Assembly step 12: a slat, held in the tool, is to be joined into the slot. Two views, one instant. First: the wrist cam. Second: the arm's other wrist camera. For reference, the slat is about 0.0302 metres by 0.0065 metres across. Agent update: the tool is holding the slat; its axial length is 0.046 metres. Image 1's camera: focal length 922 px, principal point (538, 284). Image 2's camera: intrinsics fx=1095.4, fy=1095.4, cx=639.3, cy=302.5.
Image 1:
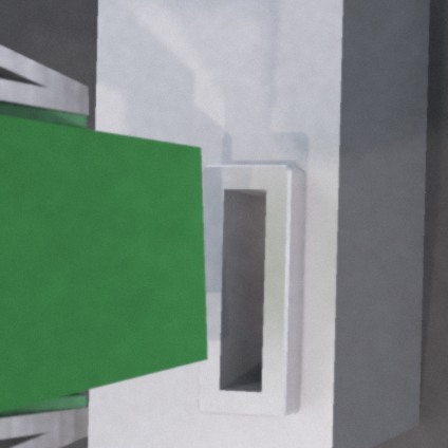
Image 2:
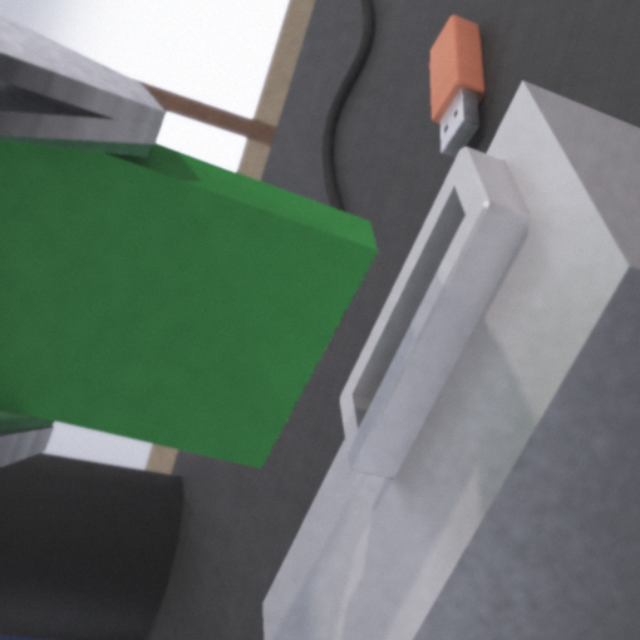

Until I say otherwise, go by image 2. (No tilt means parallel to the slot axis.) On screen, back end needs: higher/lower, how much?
Lower, 2.8°
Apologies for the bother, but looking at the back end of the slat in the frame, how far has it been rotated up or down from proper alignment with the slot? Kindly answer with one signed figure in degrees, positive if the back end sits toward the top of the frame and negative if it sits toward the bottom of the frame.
+2.8°
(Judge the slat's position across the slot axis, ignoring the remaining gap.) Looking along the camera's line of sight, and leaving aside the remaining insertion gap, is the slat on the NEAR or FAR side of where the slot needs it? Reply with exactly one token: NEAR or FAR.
NEAR
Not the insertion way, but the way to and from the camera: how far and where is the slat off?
1.0 mm too close to the camera
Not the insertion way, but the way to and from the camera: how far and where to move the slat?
1.0 mm farther from the camera
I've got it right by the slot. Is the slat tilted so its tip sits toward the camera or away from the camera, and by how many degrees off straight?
Tip away from the camera, 1.8°
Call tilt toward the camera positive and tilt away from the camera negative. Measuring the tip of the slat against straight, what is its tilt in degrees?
-1.8°
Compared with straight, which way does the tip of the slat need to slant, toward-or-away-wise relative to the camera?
Toward the camera
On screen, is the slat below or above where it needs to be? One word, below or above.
below
